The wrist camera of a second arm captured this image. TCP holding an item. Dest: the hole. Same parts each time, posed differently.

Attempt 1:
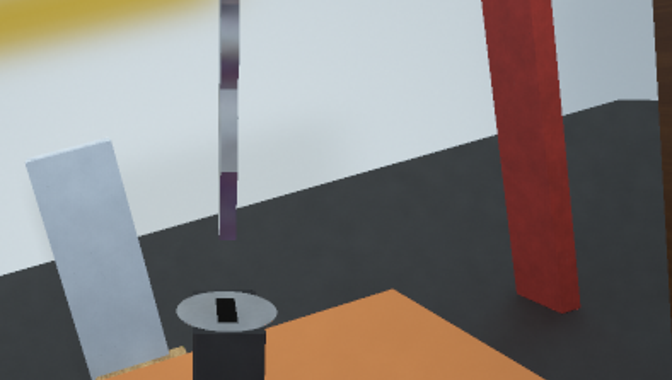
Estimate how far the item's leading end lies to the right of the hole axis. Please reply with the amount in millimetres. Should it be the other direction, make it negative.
0.0
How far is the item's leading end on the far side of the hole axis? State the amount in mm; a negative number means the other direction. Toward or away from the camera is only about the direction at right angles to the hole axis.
0.0
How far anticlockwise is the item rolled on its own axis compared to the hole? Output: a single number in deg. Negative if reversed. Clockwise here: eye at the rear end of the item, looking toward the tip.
0
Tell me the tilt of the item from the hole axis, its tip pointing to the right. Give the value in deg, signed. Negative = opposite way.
0
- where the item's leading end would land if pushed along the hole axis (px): [226, 310]
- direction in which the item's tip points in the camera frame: [0.01, 0.97, 0.25]
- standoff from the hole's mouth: 10.5 mm

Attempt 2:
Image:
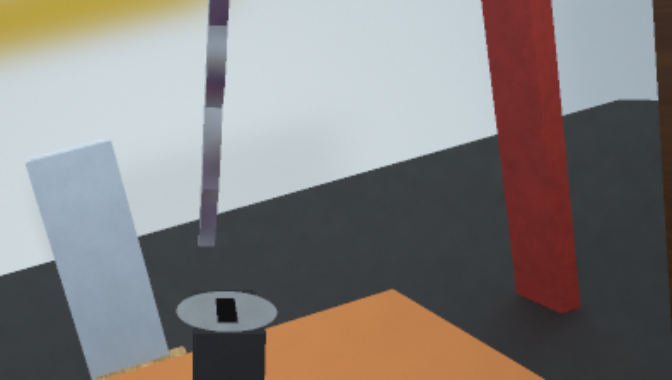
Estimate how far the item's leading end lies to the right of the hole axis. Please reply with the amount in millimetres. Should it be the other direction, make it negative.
-2.8
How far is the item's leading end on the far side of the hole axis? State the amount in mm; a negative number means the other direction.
2.7
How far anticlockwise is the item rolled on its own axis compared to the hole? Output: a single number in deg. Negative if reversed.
0
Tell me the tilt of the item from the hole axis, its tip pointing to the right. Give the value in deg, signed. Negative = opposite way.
-3
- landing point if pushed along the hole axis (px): [206, 302]
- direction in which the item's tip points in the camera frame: [-0.03, 0.90, 0.44]
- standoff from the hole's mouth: 9.1 mm

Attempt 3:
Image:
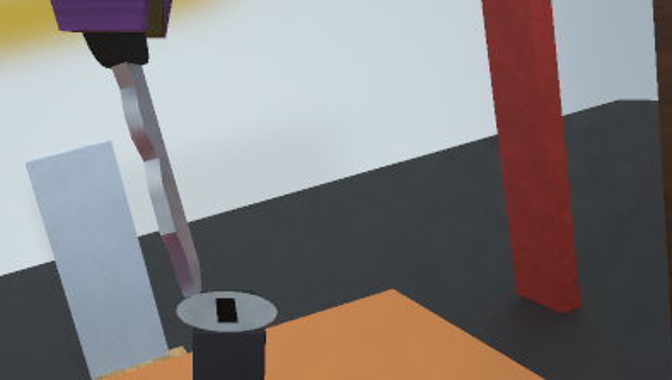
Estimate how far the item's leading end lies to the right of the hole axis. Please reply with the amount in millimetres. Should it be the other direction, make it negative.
-4.7
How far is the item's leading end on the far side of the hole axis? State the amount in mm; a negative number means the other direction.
1.5
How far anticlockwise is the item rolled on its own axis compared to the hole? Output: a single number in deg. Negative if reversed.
-10
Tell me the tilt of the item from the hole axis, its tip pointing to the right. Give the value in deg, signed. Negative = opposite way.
16
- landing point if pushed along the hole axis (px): [193, 305]
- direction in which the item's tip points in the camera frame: [0.28, 0.95, 0.12]
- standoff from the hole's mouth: 1.9 mm

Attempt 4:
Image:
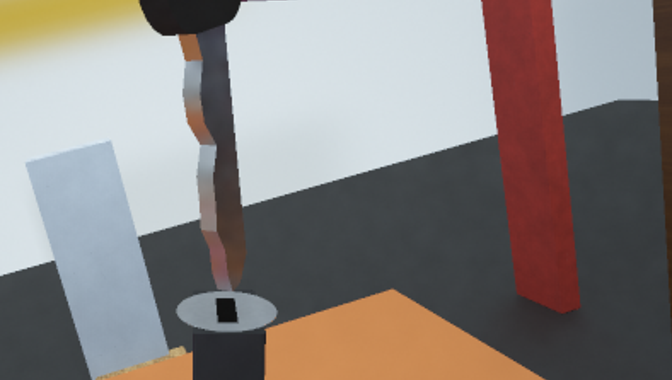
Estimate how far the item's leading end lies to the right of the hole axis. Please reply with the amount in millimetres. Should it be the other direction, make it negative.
0.3
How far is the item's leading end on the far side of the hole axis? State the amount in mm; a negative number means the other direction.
-3.7
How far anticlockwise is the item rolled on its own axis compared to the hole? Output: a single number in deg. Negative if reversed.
-28
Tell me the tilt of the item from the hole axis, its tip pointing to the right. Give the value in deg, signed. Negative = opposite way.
6
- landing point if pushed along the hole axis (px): [228, 321]
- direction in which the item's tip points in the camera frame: [0.12, 0.92, 0.38]
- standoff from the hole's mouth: 5.0 mm

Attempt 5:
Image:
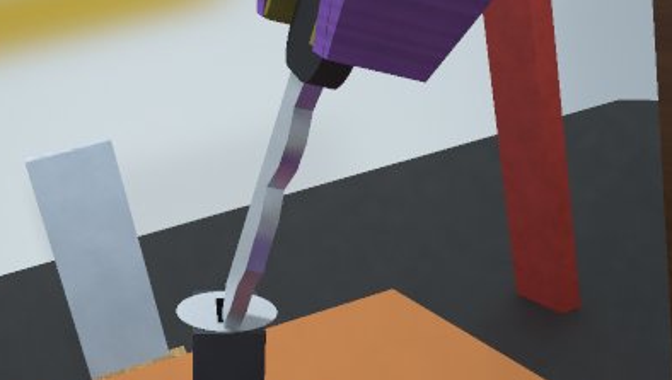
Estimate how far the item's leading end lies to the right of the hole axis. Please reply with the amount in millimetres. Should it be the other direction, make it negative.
0.6
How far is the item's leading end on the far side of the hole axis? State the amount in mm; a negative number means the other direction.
-4.6
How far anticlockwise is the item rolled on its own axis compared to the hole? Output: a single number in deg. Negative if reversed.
3
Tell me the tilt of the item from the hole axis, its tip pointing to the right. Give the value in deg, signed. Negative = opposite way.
-14
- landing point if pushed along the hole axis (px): [230, 324]
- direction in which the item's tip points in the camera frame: [-0.23, 0.89, 0.40]
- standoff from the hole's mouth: 0.6 mm

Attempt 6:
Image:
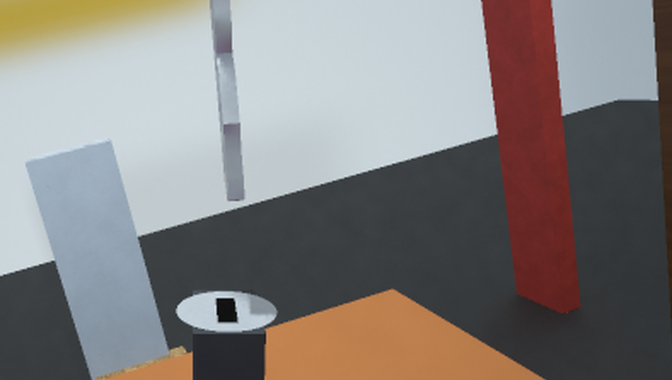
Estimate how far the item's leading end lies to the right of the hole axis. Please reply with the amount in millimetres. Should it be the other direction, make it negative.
1.1
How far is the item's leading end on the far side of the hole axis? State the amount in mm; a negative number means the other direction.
0.8
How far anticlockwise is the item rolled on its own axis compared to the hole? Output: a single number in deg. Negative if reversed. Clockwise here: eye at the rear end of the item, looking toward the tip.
1
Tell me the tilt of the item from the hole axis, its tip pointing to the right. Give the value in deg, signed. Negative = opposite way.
5
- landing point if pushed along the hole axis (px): [234, 308]
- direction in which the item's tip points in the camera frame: [0.08, 1.00, -0.05]
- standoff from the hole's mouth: 15.5 mm

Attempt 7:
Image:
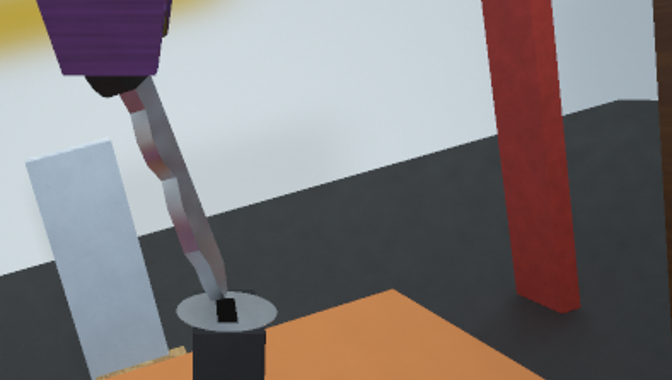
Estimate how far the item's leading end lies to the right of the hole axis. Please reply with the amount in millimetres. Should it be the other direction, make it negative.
-1.0
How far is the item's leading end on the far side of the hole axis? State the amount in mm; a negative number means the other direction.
3.7
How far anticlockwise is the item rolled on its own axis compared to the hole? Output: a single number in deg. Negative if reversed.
-13
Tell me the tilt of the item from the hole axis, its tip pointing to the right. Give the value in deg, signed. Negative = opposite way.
19
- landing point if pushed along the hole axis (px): [219, 299]
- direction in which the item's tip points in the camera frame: [0.35, 0.86, 0.38]
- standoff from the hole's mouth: 0.7 mm

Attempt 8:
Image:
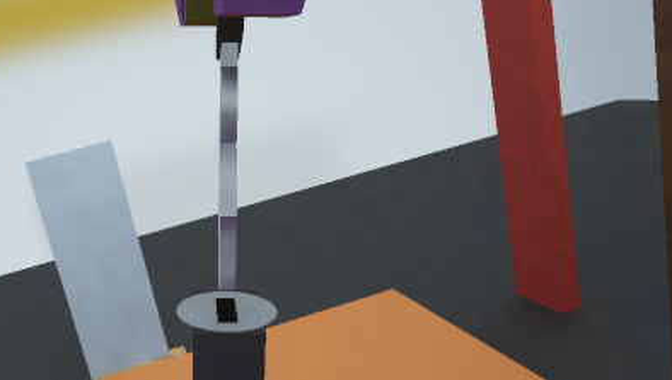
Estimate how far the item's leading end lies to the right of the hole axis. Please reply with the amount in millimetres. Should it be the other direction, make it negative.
0.0
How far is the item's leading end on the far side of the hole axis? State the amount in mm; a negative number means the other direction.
-1.7
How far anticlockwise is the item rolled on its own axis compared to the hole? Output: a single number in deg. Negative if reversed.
-1
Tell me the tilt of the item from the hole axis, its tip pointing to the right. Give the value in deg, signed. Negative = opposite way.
0
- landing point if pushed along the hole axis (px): [226, 315]
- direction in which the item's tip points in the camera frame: [-0.01, 1.00, -0.04]
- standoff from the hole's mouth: 3.8 mm
